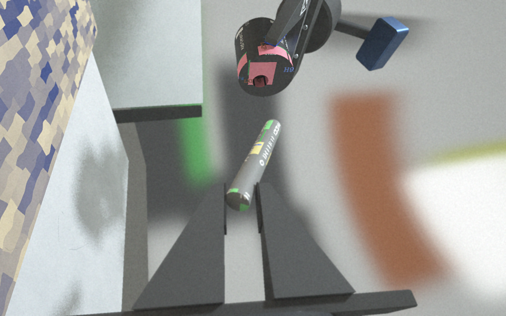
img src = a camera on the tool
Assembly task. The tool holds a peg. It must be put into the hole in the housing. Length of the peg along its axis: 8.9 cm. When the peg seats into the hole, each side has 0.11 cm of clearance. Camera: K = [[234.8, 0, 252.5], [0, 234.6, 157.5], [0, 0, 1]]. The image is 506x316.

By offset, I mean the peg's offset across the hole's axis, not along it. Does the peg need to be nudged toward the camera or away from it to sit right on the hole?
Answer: Away from it

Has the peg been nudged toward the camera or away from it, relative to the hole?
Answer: Toward it

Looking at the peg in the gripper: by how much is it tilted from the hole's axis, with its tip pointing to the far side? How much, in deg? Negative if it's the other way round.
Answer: 32

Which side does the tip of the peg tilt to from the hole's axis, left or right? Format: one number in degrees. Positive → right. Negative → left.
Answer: 17

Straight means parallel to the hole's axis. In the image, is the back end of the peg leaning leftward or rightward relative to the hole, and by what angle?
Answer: Leftward, 17°
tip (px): (273, 126)
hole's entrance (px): (260, 81)
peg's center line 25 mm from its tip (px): (265, 141)
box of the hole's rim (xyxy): [252, 75, 268, 87]
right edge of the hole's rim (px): (268, 79)
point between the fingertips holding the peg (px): (241, 188)
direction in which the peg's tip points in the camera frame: [0.28, -0.54, 0.79]
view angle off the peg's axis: 29°
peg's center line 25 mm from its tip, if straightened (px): (277, 153)
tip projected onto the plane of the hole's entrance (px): (263, 73)
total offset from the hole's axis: 9.6 mm
